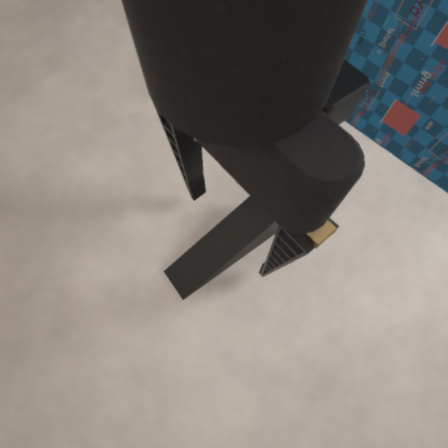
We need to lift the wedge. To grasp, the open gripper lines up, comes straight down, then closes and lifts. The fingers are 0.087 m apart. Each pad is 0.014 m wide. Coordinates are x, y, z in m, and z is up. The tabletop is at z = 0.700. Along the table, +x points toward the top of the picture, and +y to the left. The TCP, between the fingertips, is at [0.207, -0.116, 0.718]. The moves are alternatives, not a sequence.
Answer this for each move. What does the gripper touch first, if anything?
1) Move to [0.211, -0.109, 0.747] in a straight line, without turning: Nothing
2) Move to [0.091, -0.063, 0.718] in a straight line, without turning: Nothing
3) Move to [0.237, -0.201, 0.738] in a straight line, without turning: Nothing
